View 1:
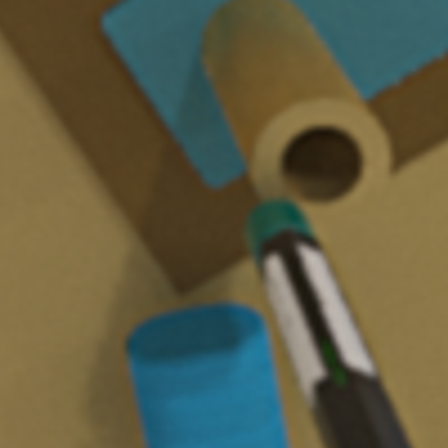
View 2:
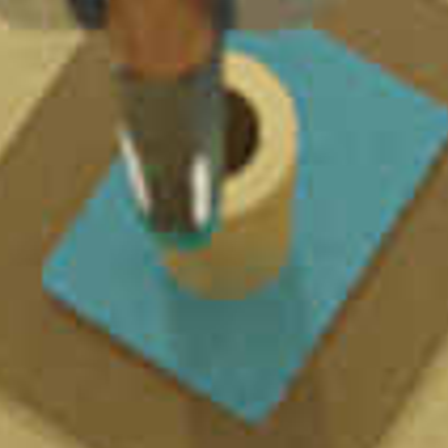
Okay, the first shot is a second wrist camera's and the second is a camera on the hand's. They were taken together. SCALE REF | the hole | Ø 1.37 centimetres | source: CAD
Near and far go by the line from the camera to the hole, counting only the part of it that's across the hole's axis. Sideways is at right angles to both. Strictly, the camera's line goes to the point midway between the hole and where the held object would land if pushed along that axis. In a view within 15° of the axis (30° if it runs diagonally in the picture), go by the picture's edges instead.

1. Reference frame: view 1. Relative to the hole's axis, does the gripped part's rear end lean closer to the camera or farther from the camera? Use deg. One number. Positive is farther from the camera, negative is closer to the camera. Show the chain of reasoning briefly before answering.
Leading end at (275, 225)
50 mm back along its center line: (344, 391)
If it were straight, that would be at (339, 374)
The difference has a component of 17.5 px farther from the camera
At about 6.82 px/mm, that's 17.5 / 6.82 = 2.6 mm
Its rear end leans asin(2.6 / 50) = 3° that way, so its leading end points closer to the camera
=> 3
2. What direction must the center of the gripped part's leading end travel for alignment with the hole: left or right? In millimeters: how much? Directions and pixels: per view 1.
right, 10.9 mm
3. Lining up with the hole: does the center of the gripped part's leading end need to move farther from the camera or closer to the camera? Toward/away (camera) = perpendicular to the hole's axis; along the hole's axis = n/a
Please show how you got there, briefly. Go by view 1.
View 1: leading end at (275, 225), hole at (321, 164)
View 2: leading end at (180, 212), hole at (209, 132)
Let g be the gap along the axis, d the offset away from view 1's camera, and s the offset to the right in view 1
s ≈ -10.9 mm
In view 1 it looks 5.2 mm out along the axis: 0.4 g + 0.91 d + 0.04 s = 5.2
In view 2 it looks -9.4 mm out along the axis: 0.25 g - 0.72 d + 0.65 s = -9.4
Solving: g = 3.8 mm, d = 4.5 mm
=> closer
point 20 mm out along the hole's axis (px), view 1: (347, 212)
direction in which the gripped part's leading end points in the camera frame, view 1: [-0.02, -0.32, 0.95]
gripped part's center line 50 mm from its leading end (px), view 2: (170, 125)
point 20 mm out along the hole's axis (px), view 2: (203, 89)
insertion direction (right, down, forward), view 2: [0.00, 0.35, 0.94]
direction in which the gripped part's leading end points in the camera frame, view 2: [-0.03, 0.31, 0.95]
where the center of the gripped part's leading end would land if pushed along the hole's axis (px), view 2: (182, 218)
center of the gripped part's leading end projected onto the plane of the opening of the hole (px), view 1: (271, 216)
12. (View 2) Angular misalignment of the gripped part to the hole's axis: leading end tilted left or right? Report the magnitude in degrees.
left, 2°
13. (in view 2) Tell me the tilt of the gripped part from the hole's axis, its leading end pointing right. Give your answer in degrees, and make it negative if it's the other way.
-2
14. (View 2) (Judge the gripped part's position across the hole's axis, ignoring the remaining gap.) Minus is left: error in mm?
-3.3 mm
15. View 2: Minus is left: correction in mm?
3.3 mm
